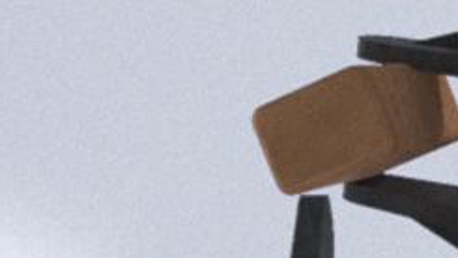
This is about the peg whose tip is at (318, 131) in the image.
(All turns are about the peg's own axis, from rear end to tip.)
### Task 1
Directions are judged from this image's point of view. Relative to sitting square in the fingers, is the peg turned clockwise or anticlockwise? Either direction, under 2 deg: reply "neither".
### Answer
anticlockwise
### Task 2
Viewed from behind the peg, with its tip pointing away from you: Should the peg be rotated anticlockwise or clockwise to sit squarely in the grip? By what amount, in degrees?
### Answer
anticlockwise, 31 deg
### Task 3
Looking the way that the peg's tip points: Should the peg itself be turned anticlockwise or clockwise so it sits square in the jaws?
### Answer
anticlockwise
